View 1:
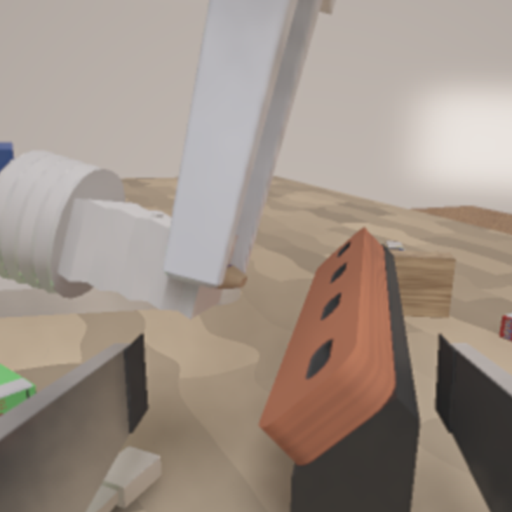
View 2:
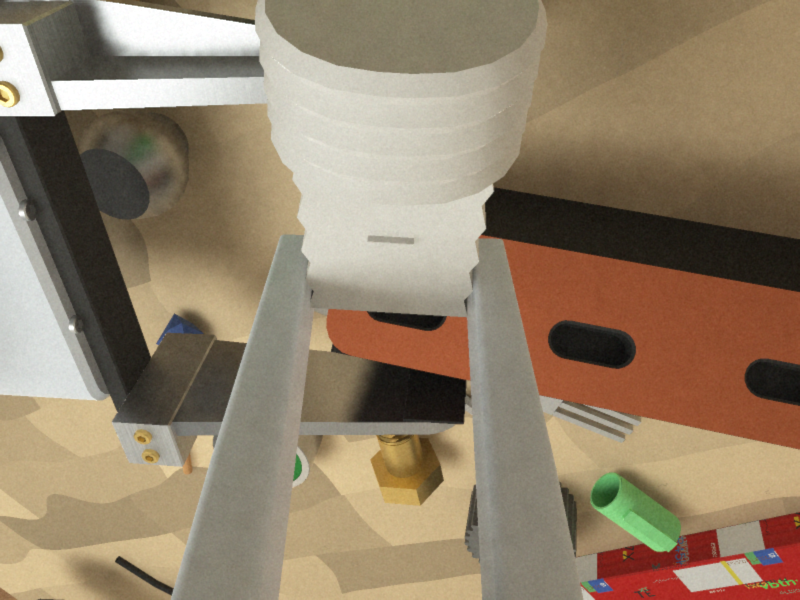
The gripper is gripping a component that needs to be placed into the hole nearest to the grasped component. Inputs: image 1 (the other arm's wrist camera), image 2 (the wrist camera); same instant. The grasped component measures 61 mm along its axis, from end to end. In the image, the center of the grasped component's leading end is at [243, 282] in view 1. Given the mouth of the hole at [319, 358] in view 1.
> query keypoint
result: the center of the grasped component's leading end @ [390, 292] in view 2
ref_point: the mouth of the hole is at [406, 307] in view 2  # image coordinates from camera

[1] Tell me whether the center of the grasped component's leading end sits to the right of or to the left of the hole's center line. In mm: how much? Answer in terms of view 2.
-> Left, 0.5 mm

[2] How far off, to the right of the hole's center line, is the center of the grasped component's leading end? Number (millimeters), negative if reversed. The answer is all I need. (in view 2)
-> -0.5

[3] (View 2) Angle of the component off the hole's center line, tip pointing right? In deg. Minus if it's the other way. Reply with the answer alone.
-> -7

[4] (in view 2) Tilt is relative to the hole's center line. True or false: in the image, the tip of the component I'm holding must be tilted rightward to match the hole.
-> True

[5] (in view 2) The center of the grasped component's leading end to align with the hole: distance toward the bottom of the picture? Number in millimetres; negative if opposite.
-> 0.3

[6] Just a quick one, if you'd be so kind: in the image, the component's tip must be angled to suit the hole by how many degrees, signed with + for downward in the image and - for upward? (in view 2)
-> -30°

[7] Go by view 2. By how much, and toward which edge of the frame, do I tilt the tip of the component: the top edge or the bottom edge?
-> 30° toward the top edge

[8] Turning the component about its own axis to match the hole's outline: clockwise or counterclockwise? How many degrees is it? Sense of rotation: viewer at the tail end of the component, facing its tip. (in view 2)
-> Clockwise, 10°

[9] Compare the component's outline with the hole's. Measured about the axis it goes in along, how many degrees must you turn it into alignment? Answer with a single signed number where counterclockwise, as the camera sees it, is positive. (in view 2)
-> -10 degrees

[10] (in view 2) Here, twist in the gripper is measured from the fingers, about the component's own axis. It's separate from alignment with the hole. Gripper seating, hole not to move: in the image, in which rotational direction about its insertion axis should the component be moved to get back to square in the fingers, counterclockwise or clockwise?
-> Counterclockwise

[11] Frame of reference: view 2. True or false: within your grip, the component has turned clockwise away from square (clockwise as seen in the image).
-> True
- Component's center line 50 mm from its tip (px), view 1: [65, 226]
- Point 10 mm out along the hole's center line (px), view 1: [294, 331]
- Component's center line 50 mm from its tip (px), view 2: [399, 72]
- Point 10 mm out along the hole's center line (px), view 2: [401, 303]
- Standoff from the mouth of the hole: 28.8 mm
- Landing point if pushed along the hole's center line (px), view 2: [404, 306]
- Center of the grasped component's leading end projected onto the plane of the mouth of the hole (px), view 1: [319, 359]
